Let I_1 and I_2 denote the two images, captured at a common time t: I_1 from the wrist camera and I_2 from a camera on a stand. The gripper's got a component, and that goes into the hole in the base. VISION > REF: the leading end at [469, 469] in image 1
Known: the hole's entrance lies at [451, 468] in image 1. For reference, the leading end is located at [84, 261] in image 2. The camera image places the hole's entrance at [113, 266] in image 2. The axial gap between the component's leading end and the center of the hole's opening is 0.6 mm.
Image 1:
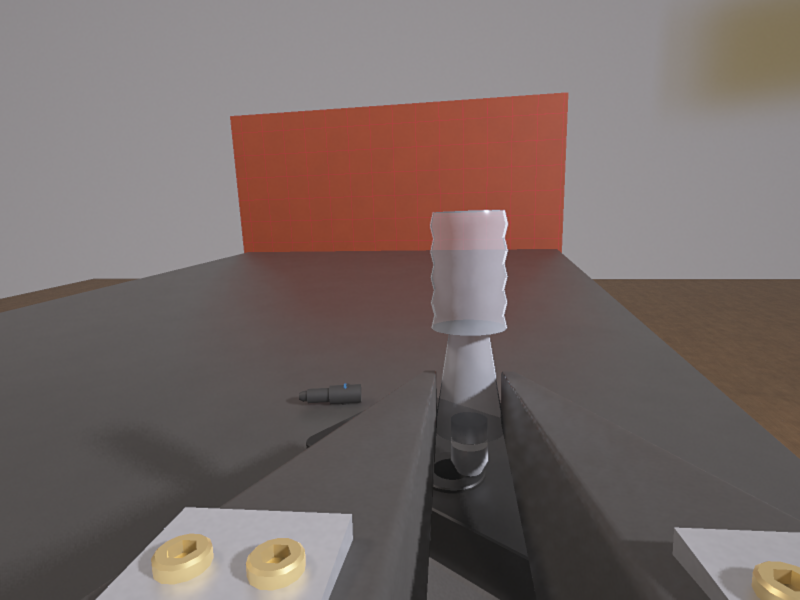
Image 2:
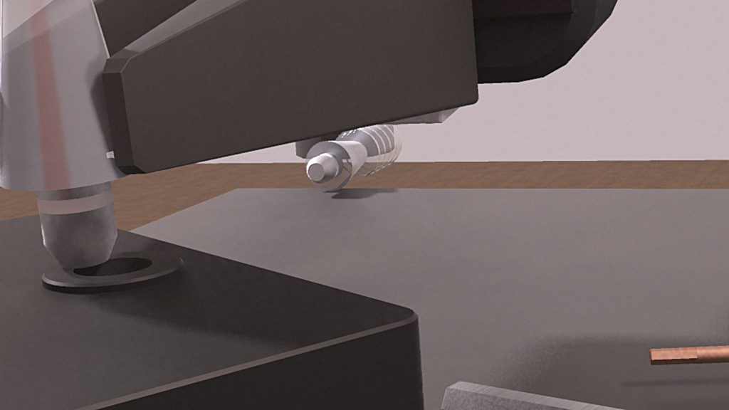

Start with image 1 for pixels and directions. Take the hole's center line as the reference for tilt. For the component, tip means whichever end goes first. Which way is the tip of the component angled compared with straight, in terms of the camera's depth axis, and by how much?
Toward the camera, 4°

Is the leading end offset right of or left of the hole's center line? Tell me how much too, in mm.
right, 5.7 mm

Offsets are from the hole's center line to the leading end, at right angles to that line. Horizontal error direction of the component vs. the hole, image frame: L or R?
R

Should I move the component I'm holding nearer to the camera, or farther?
I should move it farther.

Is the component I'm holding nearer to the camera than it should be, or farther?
It's nearer than it should be.
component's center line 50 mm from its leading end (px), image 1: [468, 315]
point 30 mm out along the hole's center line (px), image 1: [450, 381]
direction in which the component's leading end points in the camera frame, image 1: [0.03, 0.99, 0.15]
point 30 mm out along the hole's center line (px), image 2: [92, 72]
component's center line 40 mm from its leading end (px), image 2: [46, 4]
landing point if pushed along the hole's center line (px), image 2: [84, 264]
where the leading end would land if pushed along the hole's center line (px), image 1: [469, 471]
